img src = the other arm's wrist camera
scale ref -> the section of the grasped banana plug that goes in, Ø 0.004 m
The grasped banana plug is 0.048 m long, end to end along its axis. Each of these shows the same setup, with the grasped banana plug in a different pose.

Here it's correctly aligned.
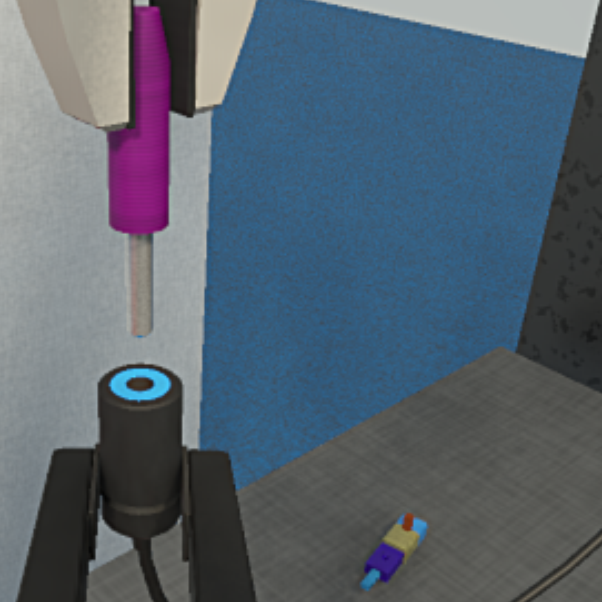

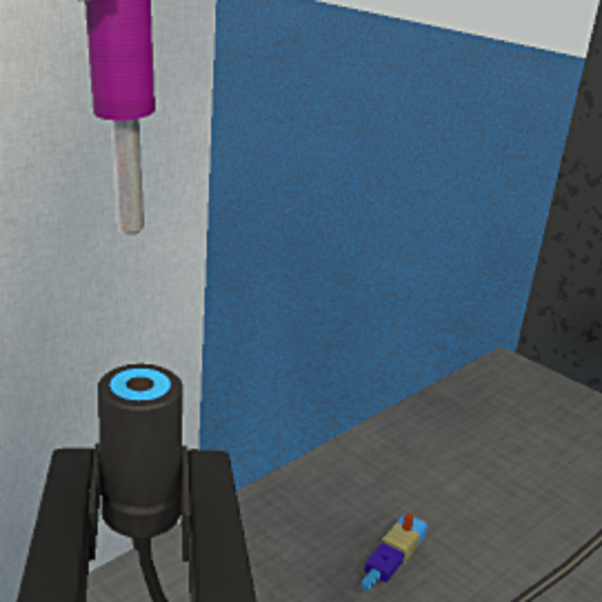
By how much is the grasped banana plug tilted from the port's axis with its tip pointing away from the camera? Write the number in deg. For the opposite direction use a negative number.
2
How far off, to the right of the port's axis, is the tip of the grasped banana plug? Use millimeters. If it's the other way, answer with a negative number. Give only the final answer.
-1.1
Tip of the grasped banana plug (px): (131, 230)

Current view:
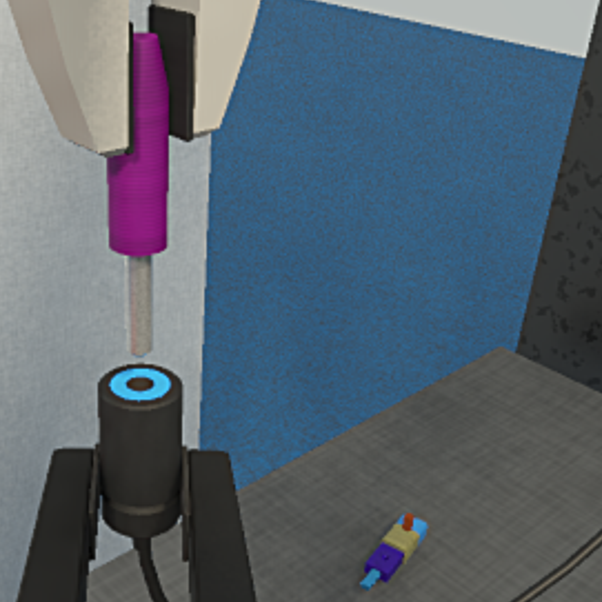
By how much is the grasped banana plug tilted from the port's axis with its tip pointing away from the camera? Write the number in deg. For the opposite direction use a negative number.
0
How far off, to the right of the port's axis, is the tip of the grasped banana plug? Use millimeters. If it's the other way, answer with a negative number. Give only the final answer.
-0.1
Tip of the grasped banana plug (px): (139, 352)

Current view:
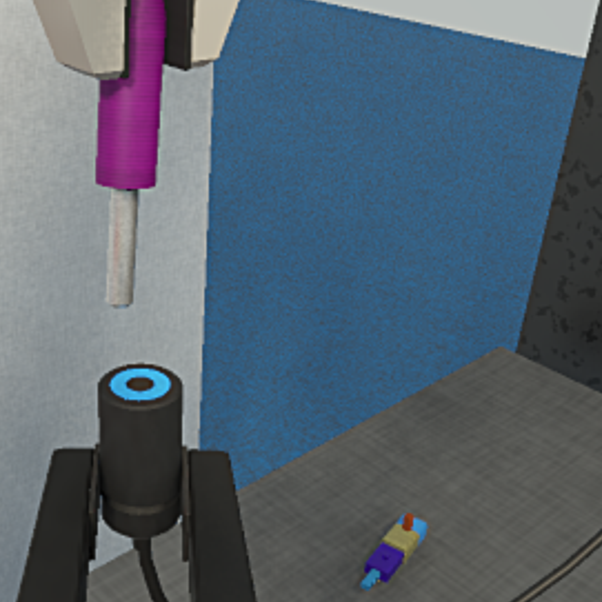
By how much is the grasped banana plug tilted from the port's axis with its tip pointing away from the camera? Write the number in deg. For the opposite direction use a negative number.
-10
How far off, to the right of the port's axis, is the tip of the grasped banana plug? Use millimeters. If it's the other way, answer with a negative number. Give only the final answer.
-3.0
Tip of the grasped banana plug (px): (119, 305)

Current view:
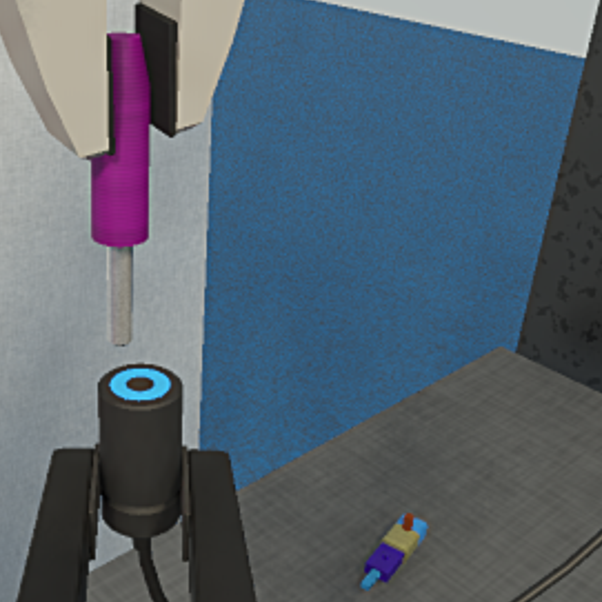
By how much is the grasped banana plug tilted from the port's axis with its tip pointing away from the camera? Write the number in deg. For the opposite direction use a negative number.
-2
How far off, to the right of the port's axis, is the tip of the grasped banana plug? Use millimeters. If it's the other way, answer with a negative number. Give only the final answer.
-3.1
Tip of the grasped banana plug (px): (120, 342)

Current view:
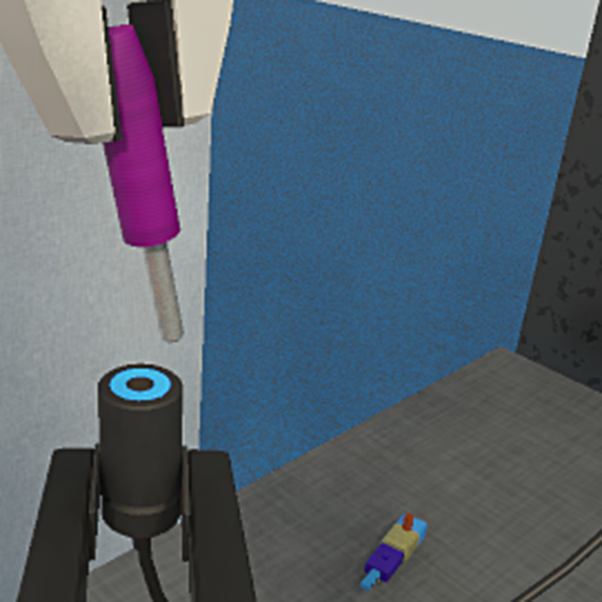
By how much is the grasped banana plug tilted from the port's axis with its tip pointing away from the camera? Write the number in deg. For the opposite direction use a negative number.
2
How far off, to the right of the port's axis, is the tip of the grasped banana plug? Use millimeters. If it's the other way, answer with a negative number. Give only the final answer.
5.0
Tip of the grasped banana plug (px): (172, 338)

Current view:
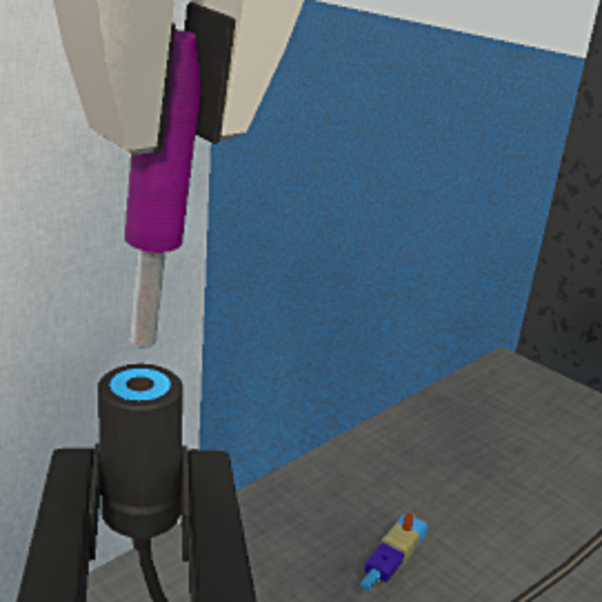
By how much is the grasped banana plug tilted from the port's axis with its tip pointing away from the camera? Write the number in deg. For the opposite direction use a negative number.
3
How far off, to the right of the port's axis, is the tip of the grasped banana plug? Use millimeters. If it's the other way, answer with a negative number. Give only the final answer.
0.5
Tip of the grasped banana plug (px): (142, 343)
